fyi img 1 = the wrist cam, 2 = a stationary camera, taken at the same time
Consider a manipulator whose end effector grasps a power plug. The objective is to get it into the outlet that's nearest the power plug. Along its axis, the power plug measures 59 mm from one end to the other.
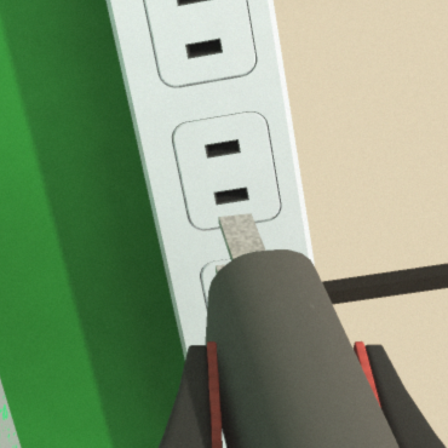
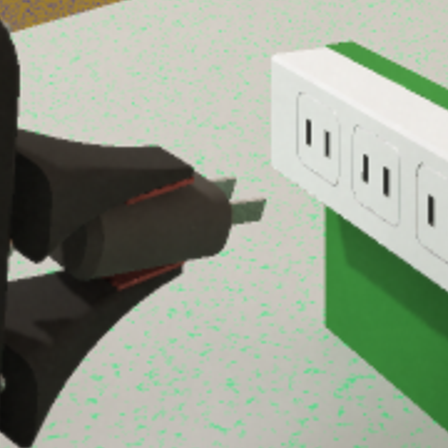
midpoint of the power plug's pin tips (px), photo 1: (232, 241)
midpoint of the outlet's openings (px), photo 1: (227, 172)
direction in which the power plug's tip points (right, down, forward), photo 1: [-0.17, -0.51, 0.84]
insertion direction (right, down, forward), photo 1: [0.04, -0.27, 0.96]
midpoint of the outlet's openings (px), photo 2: (375, 175)
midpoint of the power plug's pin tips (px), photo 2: (248, 197)
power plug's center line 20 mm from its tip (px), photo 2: (187, 206)
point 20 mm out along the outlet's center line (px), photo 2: (310, 187)
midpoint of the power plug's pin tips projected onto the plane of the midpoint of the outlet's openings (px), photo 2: (373, 174)
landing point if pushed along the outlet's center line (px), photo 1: (225, 167)

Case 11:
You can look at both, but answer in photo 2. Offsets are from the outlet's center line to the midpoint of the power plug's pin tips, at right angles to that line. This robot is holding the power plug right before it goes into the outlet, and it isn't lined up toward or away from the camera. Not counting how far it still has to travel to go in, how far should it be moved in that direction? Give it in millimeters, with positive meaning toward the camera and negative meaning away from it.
+1 mm

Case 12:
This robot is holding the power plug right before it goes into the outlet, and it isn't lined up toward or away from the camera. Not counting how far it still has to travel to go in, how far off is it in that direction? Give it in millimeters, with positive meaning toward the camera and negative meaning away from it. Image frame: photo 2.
-1 mm

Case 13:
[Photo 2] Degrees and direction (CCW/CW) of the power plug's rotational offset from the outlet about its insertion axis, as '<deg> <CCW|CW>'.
10.9 CW

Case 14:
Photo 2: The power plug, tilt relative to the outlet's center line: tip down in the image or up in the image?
down

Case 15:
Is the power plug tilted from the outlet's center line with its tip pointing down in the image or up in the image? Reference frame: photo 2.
down

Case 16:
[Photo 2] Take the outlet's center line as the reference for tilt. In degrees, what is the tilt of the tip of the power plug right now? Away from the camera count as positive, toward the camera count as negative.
+19.6°

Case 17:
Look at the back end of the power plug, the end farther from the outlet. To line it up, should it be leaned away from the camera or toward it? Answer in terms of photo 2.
Away

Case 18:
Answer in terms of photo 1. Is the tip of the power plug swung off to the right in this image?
No.

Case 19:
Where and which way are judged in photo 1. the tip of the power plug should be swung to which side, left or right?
right
